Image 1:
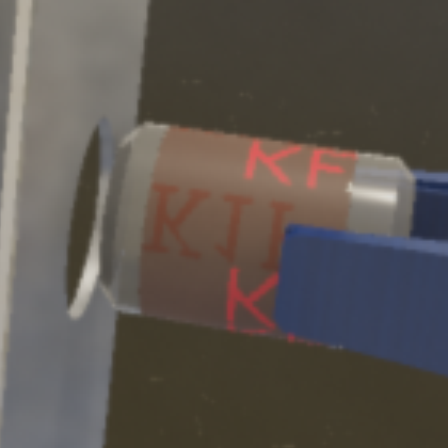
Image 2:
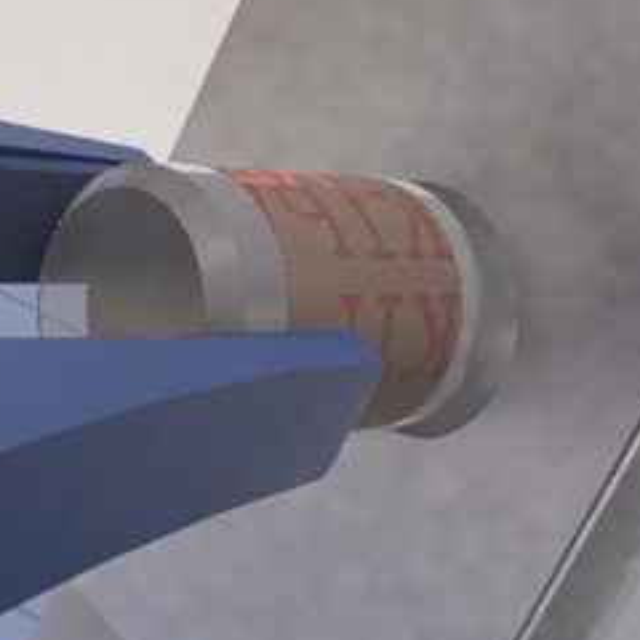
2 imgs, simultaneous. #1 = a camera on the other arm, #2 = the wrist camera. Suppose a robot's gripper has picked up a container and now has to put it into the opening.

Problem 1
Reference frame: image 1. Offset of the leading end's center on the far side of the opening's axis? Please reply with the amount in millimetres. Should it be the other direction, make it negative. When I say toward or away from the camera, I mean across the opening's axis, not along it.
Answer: 0
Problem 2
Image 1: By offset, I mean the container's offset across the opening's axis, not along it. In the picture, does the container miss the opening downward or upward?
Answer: It misses upward in the picture.
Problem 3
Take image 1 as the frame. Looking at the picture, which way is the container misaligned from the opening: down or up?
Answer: Up
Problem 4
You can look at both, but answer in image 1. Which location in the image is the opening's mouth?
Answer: [91, 218]
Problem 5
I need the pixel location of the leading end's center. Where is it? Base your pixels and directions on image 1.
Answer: [116, 213]
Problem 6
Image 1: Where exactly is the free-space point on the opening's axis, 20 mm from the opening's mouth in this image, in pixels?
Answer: [254, 243]
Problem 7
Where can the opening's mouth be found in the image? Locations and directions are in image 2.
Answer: [411, 309]
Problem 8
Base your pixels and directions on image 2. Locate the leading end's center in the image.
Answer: [395, 301]
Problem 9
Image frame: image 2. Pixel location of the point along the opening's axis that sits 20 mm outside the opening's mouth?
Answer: [266, 314]
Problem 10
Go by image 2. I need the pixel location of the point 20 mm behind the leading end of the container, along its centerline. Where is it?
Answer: [246, 305]
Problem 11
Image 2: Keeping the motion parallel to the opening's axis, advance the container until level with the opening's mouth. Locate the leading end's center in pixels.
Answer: [416, 301]
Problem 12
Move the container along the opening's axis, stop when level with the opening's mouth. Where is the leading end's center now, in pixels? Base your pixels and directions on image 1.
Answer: [92, 210]
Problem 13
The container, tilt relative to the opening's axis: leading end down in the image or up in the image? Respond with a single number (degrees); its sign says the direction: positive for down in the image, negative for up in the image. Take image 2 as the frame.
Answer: 0
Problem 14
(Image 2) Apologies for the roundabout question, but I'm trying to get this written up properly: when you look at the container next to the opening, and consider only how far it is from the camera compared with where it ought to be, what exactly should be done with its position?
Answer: Move it farther from the camera
